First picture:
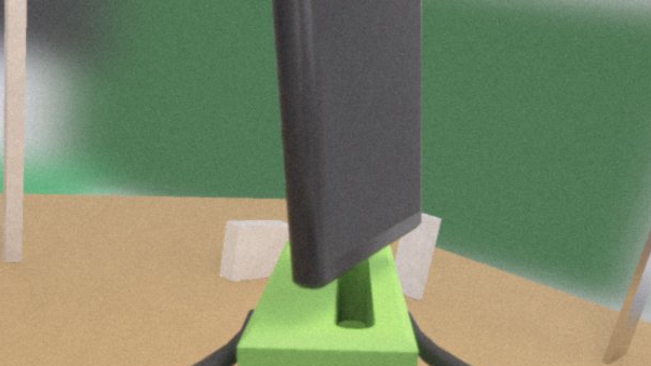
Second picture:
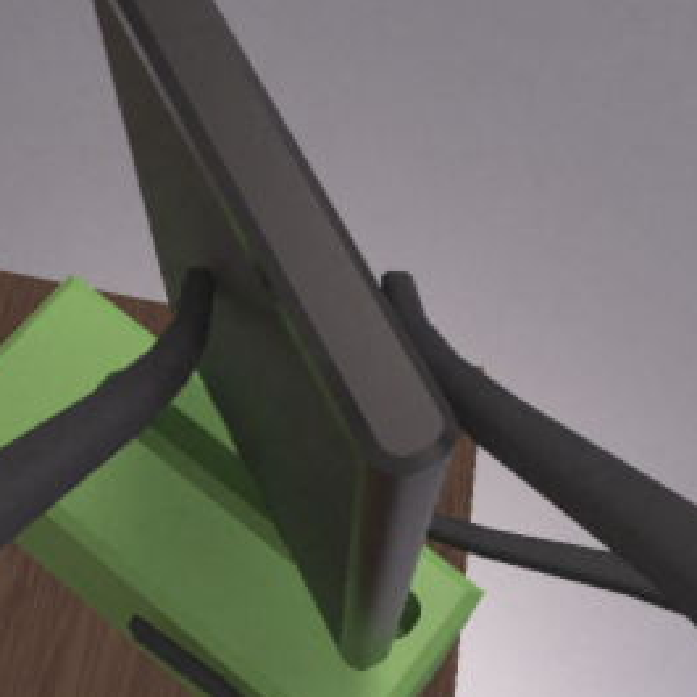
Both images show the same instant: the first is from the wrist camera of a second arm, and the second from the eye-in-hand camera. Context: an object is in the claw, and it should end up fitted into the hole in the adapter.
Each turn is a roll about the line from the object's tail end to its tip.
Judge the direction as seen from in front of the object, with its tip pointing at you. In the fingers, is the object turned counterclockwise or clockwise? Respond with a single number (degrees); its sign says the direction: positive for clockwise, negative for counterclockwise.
27.5
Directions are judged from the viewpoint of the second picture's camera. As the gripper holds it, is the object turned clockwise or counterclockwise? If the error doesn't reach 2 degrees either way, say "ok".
Counterclockwise
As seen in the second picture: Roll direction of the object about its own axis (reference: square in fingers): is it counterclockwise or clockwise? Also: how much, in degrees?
27.5 degrees counterclockwise
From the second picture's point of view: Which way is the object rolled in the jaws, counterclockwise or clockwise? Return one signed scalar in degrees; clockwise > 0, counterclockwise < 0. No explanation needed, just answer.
-27.5
